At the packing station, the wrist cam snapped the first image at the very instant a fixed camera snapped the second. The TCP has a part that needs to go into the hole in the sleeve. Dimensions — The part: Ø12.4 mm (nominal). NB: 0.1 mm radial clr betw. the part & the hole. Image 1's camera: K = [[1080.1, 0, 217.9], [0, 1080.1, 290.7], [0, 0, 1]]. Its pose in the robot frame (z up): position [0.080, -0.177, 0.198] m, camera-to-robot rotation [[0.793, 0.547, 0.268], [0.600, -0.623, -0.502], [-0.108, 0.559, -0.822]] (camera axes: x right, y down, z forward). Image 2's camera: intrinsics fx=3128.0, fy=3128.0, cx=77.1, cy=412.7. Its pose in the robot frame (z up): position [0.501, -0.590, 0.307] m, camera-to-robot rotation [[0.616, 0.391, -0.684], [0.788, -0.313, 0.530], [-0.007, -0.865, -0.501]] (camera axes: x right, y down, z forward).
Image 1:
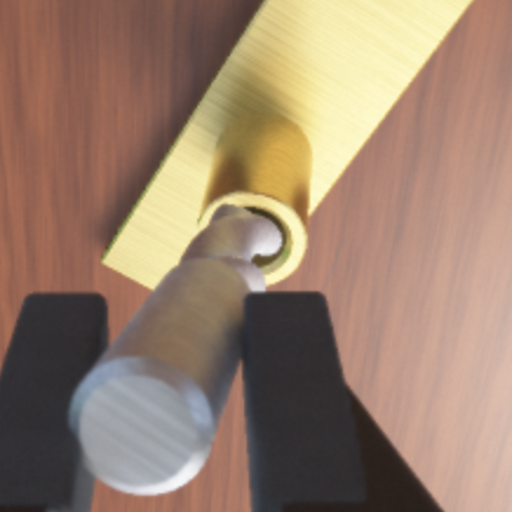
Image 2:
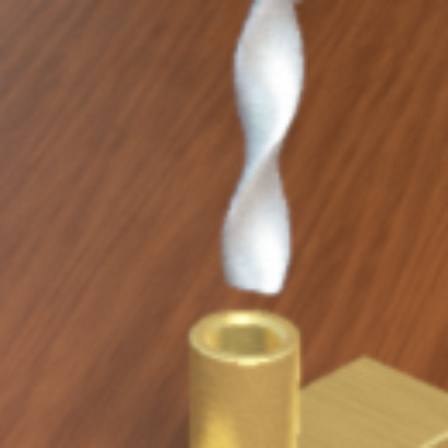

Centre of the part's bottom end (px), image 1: (246,229)
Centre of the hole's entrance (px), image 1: (250,241)
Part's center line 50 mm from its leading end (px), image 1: (207,302)
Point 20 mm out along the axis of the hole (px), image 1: (239,306)
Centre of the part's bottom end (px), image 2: (252,287)
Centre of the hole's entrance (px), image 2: (245,334)
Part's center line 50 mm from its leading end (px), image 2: (272,8)
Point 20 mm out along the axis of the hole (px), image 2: (247,234)
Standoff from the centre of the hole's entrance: 6 mm
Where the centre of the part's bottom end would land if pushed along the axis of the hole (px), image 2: (251,318)
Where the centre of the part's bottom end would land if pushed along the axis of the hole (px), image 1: (249,210)
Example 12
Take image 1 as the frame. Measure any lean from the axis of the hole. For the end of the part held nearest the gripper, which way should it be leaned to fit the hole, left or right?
right
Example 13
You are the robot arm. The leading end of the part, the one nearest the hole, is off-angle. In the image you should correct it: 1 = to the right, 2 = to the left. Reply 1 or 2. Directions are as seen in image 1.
2
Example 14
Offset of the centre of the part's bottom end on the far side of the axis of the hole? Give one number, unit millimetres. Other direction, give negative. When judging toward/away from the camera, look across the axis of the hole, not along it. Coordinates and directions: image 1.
-6
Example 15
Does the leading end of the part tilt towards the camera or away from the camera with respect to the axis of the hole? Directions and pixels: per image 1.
Away
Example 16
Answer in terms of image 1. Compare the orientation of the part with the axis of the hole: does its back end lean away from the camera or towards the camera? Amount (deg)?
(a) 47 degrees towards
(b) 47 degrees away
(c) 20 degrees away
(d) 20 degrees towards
d
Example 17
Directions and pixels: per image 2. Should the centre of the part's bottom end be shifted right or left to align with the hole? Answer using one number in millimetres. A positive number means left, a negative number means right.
1
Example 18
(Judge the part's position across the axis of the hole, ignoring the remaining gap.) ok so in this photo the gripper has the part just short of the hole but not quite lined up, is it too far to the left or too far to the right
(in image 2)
too far to the right
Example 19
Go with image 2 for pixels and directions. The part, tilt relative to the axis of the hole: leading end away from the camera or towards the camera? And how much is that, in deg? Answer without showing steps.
Towards, 20 degrees
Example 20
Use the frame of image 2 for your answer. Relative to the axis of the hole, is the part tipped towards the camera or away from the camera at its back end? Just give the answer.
Away
